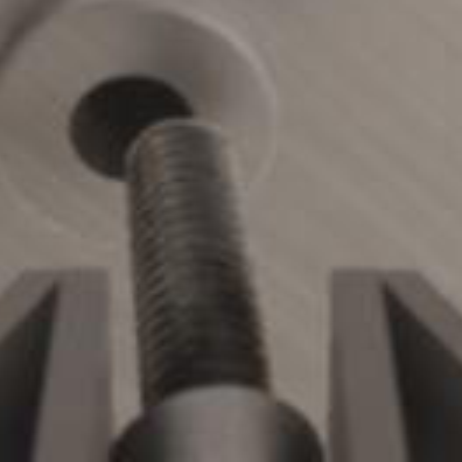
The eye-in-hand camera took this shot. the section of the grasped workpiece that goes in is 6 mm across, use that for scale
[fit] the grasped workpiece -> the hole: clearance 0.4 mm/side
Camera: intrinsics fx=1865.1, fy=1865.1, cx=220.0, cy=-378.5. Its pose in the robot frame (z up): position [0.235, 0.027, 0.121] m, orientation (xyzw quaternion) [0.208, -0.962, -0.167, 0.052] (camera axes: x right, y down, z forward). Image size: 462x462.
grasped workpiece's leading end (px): [181, 162]
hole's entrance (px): [132, 129]
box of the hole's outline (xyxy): [69, 75, 195, 182]
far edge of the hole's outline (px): [132, 182]
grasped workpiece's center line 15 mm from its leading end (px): [205, 385]
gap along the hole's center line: 3.1 mm
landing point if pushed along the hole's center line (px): [180, 126]
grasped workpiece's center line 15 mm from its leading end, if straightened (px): [185, 373]
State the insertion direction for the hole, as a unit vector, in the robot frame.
[0.00, 0.00, -1.00]
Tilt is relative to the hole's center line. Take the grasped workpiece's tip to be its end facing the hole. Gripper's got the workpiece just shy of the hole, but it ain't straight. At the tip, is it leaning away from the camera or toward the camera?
Toward
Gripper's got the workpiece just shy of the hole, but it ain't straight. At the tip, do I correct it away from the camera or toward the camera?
Away
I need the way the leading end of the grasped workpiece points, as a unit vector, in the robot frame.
[0.07, -0.02, -1.00]
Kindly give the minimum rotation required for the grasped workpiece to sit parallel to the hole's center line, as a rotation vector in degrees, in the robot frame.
[1, 4, 0]
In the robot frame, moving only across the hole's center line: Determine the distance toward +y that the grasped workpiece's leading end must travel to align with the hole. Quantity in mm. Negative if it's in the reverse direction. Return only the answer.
1.2
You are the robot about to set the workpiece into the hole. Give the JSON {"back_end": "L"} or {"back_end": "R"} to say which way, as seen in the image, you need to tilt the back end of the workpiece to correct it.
{"back_end": "L"}
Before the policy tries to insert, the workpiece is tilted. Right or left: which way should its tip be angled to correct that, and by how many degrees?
Right, 3 degrees
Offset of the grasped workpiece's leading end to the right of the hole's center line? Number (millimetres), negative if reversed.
2.6
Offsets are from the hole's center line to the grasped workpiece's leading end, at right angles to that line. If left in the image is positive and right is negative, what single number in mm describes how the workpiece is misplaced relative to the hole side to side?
-2.6 mm
